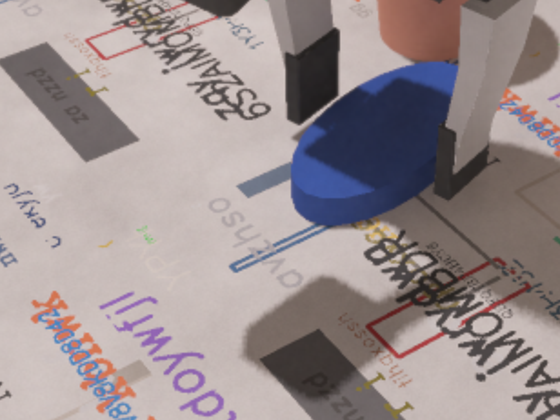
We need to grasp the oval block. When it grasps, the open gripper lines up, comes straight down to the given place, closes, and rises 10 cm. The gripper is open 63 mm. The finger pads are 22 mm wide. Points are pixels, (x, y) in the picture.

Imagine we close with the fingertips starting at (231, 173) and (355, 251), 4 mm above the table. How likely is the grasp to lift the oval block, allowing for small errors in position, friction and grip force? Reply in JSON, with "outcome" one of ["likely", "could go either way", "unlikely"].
{"outcome": "could go either way"}
